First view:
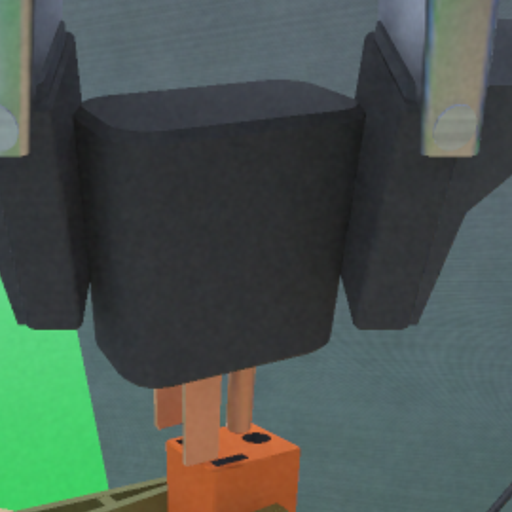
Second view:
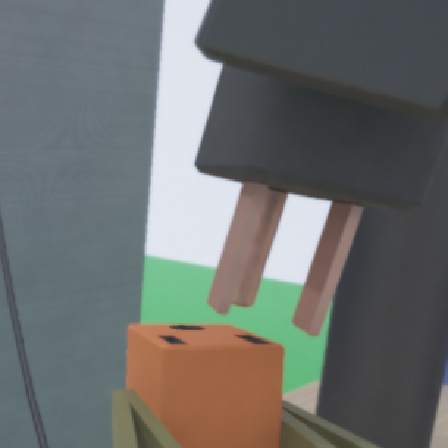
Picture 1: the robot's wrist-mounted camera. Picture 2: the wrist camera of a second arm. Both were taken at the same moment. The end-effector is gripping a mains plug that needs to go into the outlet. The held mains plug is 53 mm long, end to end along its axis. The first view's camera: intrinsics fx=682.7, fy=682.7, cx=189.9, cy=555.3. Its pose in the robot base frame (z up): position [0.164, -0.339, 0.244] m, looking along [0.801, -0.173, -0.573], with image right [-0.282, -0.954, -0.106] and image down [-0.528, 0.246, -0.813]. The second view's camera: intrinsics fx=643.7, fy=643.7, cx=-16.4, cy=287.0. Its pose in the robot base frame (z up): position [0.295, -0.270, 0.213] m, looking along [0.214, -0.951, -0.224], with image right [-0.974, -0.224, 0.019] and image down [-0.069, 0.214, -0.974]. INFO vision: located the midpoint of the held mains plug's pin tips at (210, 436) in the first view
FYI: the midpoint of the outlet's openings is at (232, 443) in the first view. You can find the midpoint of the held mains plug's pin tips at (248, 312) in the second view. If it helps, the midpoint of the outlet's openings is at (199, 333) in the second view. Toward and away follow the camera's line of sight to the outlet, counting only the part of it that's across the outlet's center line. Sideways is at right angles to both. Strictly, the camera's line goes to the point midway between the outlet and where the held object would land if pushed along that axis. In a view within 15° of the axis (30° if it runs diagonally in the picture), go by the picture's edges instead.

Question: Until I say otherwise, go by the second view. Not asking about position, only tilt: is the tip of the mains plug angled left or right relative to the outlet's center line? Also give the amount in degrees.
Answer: 14° left
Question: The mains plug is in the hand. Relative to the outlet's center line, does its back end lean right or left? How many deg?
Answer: 14° right
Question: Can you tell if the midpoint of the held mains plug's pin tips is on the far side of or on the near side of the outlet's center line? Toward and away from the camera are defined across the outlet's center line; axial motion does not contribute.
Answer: near side
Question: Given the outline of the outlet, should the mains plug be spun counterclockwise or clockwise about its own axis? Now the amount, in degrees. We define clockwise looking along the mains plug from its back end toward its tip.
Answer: 7° counterclockwise
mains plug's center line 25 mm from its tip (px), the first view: (214, 306)
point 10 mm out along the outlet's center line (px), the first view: (233, 394)
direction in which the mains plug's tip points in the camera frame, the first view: [0.00, 0.71, 0.70]
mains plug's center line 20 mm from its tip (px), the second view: (290, 181)
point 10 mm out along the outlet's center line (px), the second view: (202, 272)
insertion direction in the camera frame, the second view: [0.00, 0.99, 0.11]
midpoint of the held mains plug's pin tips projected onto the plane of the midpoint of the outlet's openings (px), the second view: (247, 343)
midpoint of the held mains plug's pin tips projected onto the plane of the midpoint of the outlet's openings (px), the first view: (210, 459)
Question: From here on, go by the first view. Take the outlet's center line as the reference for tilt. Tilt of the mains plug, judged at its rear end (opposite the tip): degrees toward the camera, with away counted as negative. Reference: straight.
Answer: 14°
